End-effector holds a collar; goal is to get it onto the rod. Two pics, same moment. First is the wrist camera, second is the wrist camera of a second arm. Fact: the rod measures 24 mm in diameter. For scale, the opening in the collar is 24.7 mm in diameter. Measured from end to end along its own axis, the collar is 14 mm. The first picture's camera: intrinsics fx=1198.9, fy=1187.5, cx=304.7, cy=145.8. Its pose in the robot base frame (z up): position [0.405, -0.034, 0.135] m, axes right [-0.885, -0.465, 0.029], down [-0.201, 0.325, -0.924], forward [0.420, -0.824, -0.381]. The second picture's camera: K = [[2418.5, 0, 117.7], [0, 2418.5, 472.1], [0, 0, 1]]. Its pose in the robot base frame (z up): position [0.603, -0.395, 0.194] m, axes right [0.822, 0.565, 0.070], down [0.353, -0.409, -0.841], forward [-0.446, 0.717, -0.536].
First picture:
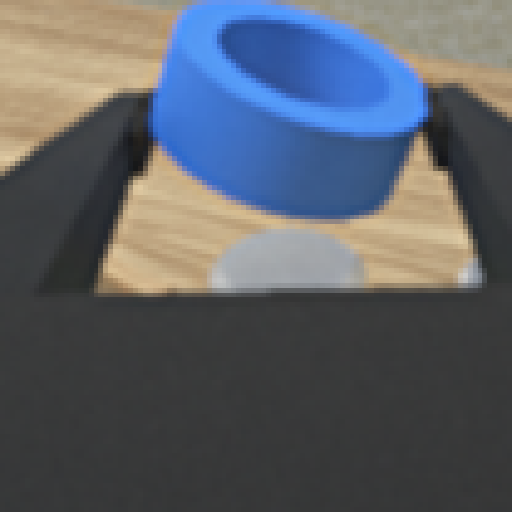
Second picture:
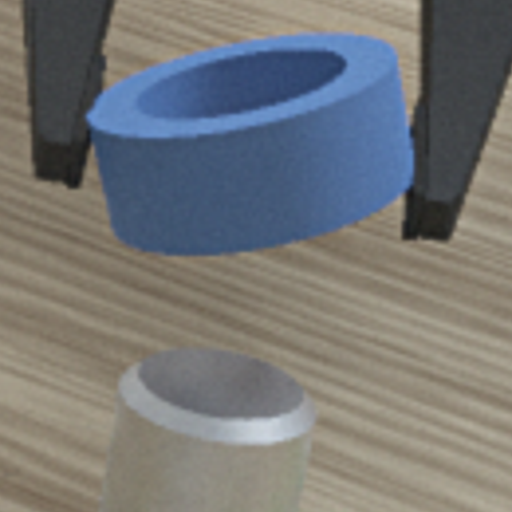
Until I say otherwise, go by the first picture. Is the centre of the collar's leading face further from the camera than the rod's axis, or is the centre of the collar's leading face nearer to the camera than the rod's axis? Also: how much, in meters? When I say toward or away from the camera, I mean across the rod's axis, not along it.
0.0038 m nearer
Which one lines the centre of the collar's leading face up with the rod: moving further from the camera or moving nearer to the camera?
Further
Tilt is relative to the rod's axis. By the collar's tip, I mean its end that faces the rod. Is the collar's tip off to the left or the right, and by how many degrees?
The left, 20°
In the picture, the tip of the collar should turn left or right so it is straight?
right
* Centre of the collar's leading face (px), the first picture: [273, 147]
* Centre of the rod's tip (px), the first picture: [287, 262]
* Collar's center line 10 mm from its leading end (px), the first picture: [295, 87]
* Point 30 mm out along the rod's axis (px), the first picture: [279, 86]
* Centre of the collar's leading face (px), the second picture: [262, 198]
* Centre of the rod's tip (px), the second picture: [220, 382]
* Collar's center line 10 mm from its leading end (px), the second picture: [247, 116]
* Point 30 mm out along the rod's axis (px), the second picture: [262, 145]
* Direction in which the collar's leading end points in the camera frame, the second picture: [0.21, 0.89, 0.40]
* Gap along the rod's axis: 0.0223 m
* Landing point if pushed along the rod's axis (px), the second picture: [232, 371]
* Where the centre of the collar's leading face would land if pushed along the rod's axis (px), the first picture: [279, 277]
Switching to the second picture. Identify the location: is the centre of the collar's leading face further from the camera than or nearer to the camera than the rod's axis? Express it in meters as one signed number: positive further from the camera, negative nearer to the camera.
0.0038
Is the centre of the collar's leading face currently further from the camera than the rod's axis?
Yes
